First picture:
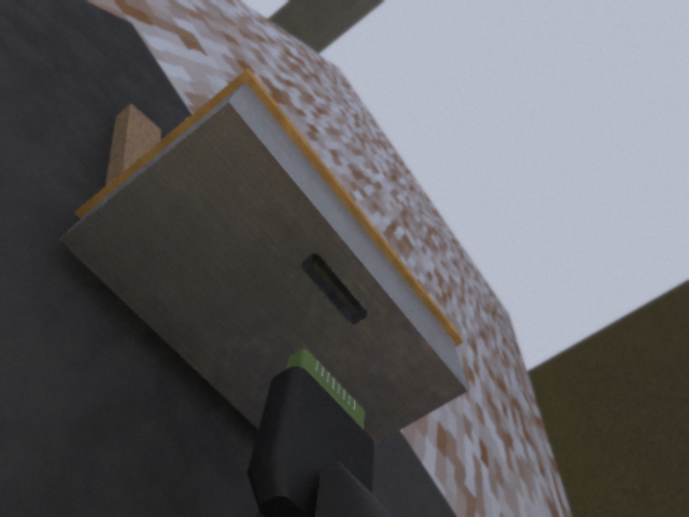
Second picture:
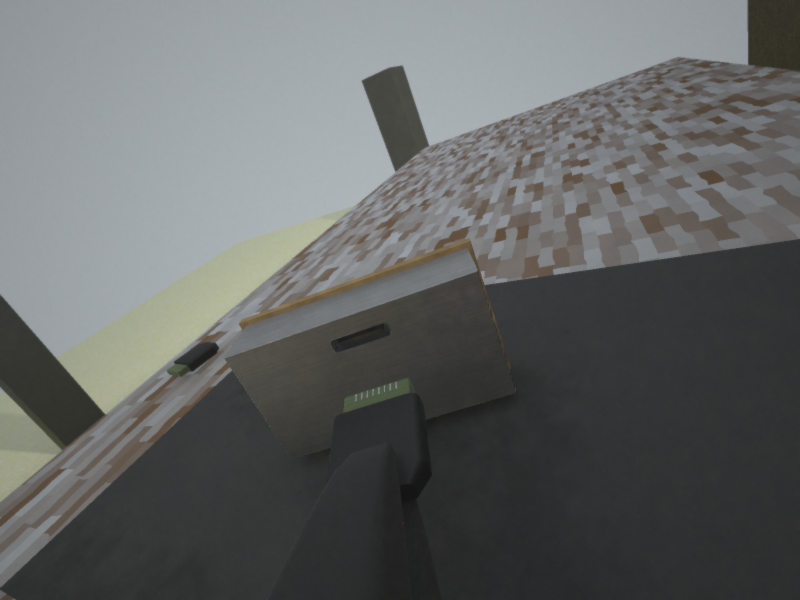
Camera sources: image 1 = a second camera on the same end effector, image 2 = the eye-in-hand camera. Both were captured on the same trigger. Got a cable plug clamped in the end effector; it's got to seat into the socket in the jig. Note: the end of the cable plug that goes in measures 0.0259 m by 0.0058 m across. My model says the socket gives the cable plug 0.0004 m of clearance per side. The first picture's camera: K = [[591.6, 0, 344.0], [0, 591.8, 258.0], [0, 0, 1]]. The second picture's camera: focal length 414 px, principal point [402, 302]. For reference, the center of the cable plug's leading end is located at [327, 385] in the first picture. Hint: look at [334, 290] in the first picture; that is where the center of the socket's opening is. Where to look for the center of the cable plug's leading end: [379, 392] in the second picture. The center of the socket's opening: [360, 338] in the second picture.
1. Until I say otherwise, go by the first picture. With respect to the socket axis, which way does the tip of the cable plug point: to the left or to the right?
right
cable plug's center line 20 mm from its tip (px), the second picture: [378, 435]
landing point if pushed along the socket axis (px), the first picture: [329, 319]
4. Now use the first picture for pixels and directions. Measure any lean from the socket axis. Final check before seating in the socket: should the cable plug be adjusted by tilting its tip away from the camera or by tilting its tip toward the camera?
It should be adjusted by tilting its tip 3° away from the camera.
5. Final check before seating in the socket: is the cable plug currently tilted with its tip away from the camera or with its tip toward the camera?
It is tilted with its tip 3° toward the camera.
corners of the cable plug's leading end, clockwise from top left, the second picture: [343, 397], [409, 376], [414, 387], [350, 408]
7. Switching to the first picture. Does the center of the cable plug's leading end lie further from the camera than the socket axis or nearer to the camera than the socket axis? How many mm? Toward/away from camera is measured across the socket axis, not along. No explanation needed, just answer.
further, 10 mm
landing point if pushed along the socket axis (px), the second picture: [382, 346]
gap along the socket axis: 32 mm
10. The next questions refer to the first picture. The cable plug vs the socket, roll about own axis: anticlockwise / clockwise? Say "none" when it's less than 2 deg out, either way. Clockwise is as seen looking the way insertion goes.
none
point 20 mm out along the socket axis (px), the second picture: [356, 364]
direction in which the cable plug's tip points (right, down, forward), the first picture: [0.07, -0.48, 0.87]
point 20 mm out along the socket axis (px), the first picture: [334, 325]
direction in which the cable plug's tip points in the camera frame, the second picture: [-0.04, -0.51, 0.86]
